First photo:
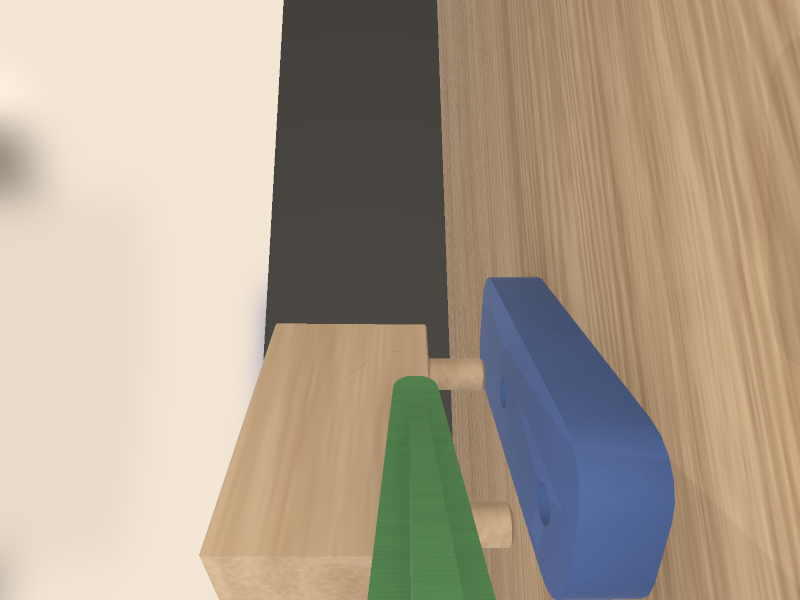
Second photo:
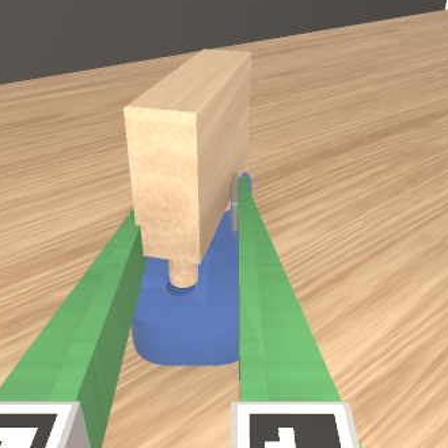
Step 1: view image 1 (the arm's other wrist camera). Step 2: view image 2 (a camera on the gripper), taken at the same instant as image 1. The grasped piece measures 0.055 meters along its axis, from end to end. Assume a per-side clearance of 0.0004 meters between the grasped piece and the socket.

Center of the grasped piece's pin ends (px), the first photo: (494, 438)
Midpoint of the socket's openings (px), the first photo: (520, 439)
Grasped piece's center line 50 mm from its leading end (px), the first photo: (273, 437)
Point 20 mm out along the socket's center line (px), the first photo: (439, 440)
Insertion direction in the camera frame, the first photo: [1.00, -0.01, 0.03]
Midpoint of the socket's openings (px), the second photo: (186, 245)
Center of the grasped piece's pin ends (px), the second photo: (204, 239)
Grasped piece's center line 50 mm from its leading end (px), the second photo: (200, 90)
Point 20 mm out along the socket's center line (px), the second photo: (183, 196)
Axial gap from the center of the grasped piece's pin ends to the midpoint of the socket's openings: 8.4 mm
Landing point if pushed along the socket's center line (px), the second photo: (204, 260)
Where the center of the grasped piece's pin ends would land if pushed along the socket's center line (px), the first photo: (531, 437)
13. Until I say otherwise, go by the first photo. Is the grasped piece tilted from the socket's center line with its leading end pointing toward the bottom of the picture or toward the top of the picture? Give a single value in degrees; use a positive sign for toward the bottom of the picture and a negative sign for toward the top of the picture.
1
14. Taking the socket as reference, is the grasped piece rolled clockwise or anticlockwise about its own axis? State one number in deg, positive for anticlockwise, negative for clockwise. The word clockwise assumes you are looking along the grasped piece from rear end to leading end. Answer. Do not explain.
-13
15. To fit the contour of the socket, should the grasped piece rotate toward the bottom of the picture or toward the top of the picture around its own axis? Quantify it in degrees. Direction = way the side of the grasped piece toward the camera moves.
Up, 13°
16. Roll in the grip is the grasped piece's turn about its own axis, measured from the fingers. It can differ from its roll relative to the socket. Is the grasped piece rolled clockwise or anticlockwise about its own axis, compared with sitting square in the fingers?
Clockwise
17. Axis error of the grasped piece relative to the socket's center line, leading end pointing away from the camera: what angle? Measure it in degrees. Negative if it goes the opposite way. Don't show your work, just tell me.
0
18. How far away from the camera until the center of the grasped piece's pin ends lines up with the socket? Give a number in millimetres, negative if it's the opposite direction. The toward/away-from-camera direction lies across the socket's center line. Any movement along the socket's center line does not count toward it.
10.5
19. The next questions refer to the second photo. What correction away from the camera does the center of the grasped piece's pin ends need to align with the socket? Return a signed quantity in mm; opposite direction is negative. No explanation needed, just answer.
8.7
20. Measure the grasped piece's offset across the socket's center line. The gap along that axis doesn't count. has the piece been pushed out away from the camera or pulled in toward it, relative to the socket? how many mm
pulled in toward the camera, 8.7 mm
